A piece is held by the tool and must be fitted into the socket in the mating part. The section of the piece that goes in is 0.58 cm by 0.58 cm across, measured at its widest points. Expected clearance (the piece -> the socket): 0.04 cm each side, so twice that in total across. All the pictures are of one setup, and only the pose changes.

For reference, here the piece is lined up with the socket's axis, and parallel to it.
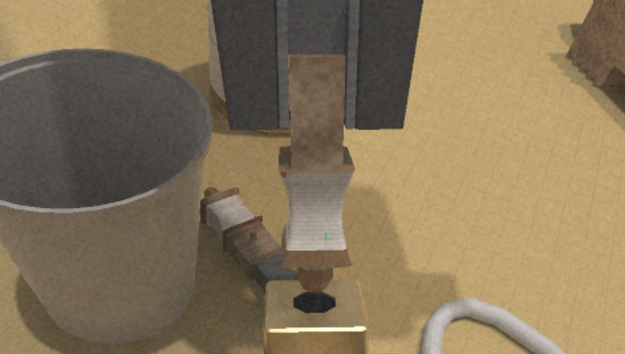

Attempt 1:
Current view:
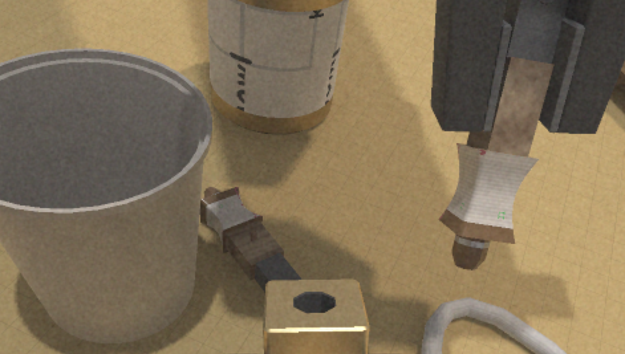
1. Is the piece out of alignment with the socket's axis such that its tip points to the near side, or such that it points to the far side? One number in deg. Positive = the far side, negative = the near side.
-11.1
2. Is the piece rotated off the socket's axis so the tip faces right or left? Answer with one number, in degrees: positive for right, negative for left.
-7.0
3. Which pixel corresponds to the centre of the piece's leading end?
[465, 266]
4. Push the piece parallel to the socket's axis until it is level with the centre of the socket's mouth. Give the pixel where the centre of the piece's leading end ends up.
[464, 269]

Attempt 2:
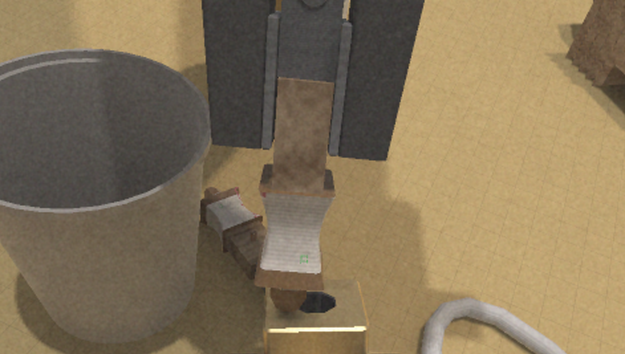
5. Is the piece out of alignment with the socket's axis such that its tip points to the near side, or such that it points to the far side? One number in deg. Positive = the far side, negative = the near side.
-0.4
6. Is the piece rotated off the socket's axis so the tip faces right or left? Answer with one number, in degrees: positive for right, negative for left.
-5.2
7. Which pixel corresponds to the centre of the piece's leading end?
[287, 306]
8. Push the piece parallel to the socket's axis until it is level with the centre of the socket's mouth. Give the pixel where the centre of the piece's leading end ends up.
[287, 307]

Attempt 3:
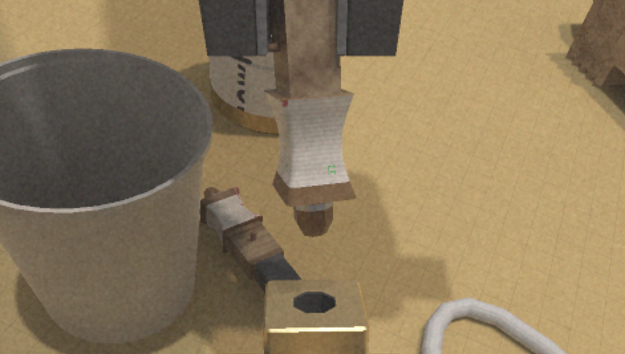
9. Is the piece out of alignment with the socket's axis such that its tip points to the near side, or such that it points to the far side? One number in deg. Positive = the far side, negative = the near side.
-2.6
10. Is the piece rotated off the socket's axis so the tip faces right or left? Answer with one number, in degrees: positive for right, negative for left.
3.1
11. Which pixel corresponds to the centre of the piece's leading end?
[314, 232]
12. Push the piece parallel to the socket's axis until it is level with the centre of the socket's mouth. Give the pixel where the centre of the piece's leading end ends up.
[314, 295]

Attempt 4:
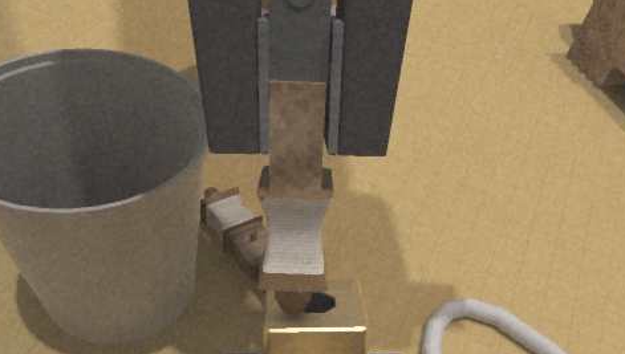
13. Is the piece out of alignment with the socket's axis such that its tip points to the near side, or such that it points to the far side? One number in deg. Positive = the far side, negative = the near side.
0.7
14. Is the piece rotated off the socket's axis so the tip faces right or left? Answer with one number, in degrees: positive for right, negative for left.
-2.1
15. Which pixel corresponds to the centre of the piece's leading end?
[292, 307]
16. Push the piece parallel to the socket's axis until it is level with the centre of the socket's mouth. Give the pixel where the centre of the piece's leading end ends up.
[292, 308]

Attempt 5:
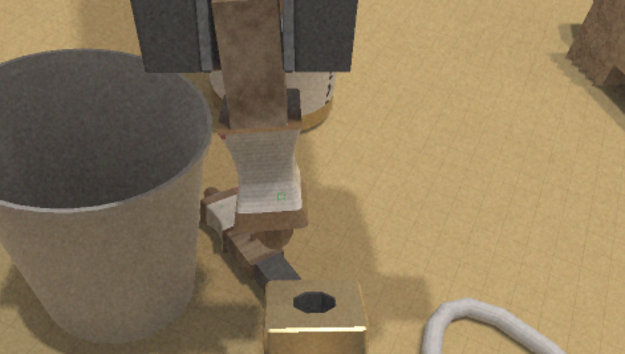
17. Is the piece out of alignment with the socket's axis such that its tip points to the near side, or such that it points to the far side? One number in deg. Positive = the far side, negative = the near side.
11.6
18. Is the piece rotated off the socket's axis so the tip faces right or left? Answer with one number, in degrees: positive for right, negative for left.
3.4
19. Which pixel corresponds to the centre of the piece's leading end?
[275, 242]
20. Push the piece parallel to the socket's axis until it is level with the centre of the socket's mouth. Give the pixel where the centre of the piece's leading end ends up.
[277, 303]

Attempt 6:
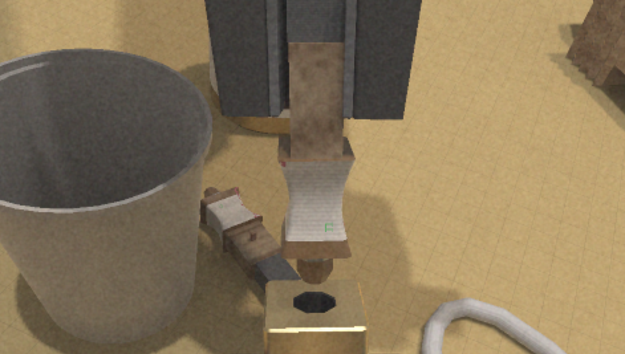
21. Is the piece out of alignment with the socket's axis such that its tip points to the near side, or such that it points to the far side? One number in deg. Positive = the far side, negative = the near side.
0.0
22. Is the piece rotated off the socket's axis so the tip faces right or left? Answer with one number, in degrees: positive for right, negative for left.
0.1
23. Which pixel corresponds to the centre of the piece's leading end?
[314, 278]
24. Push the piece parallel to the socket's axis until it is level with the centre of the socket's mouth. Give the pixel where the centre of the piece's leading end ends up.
[314, 302]
